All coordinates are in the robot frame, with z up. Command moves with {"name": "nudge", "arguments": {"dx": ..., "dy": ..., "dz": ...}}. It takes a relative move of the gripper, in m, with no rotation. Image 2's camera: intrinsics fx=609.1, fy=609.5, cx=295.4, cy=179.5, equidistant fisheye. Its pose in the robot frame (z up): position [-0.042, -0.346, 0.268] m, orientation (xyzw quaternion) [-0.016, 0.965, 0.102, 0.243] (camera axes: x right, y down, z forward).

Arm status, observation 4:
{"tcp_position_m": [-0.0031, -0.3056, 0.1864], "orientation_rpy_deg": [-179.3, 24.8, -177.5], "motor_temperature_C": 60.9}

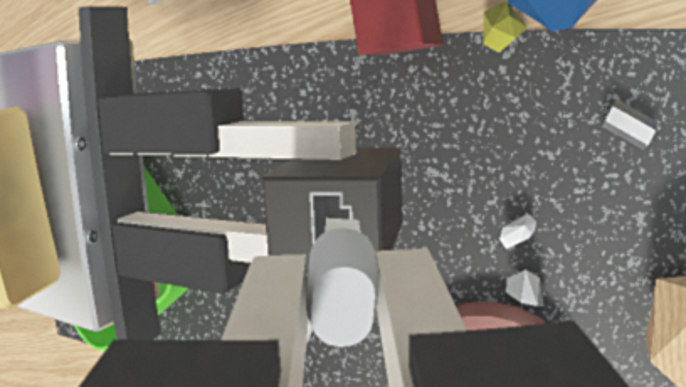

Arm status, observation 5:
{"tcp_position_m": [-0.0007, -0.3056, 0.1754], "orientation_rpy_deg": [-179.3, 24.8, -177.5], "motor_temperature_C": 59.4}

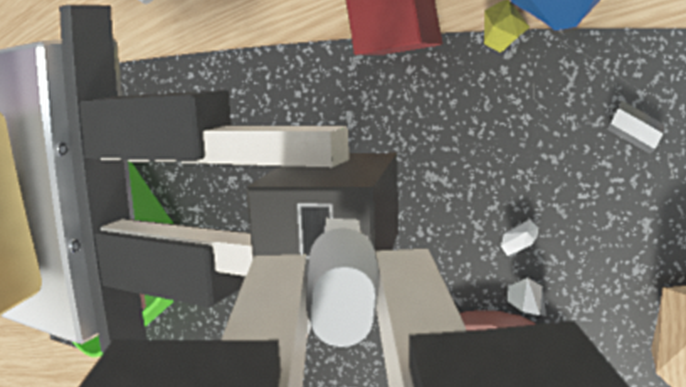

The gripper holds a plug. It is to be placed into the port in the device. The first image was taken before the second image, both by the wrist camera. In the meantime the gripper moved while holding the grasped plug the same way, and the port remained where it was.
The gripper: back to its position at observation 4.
{"name": "nudge", "arguments": {"dx": -0.0024, "dy": 0.0000, "dz": 0.0110}}
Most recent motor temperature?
59.4 C
